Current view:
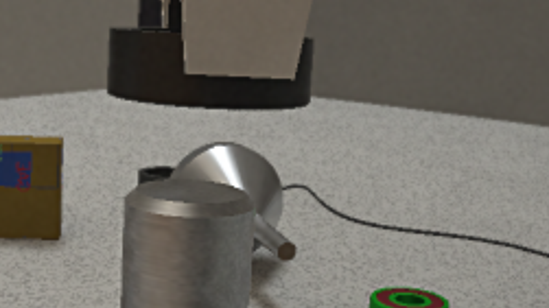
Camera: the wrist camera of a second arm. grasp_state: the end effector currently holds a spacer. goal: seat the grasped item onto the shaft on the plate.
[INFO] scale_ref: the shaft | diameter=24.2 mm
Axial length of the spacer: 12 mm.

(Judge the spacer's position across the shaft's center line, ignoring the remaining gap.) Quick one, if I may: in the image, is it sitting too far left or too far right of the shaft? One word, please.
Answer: right
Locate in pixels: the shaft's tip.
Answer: [190, 190]
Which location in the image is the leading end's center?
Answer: [208, 97]
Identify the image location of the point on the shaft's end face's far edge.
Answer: [191, 179]
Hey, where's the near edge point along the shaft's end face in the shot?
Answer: [189, 203]
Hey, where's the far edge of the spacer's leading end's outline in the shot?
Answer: [208, 87]
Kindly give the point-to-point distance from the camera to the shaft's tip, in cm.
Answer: 15.4 cm
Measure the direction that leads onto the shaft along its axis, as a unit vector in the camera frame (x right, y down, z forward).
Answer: [-0.05, 0.98, 0.20]
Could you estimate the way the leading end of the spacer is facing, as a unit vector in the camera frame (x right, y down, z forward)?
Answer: [-0.05, 0.98, 0.20]
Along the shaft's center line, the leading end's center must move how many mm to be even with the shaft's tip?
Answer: 17.1 mm
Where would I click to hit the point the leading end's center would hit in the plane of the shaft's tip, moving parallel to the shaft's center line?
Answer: [203, 190]
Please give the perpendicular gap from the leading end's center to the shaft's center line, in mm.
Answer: 2.3 mm
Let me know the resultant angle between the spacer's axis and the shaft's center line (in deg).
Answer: 0°
